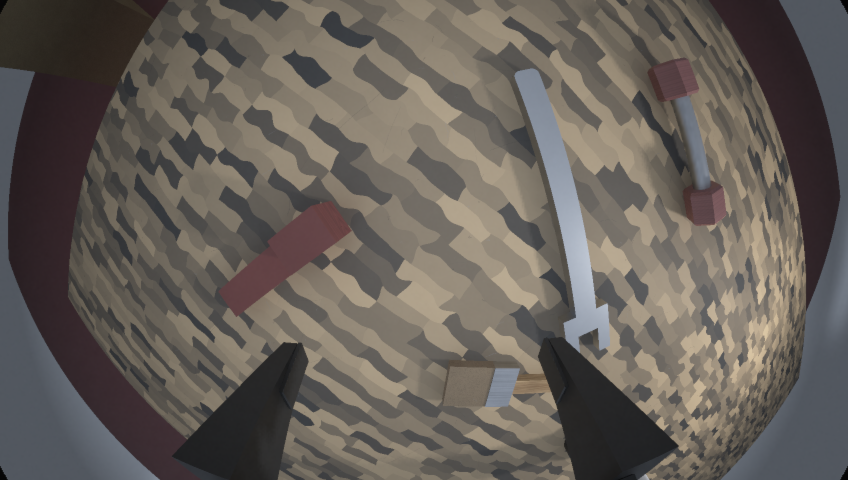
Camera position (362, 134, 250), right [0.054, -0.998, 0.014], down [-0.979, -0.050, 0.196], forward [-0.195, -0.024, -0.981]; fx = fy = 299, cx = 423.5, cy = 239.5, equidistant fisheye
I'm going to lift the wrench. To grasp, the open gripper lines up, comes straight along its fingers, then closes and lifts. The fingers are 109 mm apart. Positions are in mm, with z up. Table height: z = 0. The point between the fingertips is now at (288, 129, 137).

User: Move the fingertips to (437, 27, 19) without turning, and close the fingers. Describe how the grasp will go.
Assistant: The fingers miss it, and close on air.

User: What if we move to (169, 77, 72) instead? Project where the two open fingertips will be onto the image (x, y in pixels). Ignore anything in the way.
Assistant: (412, 431) and (538, 420)

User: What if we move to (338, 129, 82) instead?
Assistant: (333, 226) and (518, 222)
